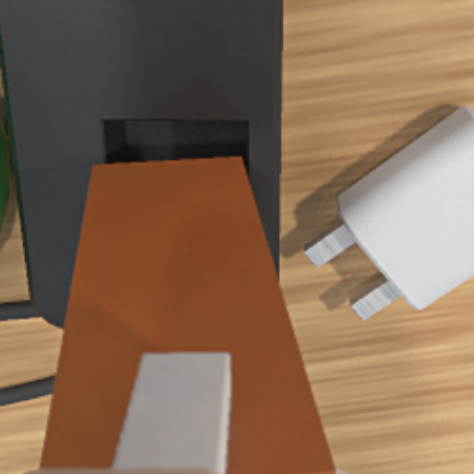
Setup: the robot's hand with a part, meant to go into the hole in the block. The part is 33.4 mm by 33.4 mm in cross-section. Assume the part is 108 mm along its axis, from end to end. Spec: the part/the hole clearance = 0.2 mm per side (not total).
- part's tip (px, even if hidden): (171, 225)
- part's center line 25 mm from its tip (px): (175, 275)
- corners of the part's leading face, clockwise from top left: (99, 167), (235, 160), (239, 278), (111, 288)
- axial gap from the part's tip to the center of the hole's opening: 10 mm
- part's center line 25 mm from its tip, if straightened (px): (159, 276)
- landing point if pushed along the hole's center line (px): (176, 208)
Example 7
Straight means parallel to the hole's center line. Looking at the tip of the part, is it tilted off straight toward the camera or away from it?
Away
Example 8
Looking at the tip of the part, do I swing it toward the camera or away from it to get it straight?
Toward
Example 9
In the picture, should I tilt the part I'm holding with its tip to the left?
No
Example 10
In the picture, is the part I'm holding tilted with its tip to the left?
Yes
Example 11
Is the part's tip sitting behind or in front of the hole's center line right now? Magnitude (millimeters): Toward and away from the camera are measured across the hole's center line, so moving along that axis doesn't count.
5 mm behind
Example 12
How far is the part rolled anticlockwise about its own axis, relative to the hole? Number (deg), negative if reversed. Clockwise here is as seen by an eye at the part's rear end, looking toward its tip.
+1.1
